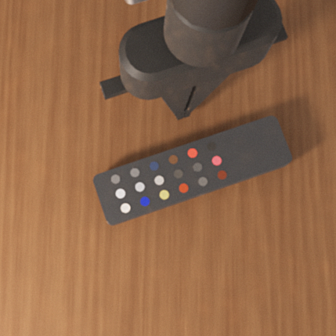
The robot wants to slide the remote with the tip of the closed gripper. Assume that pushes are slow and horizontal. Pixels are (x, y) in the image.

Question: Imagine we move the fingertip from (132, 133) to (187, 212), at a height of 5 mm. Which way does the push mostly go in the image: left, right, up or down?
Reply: down

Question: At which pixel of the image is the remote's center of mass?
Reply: (191, 170)

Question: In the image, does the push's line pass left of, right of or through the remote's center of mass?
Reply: Left of it

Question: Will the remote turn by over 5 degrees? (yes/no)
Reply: yes
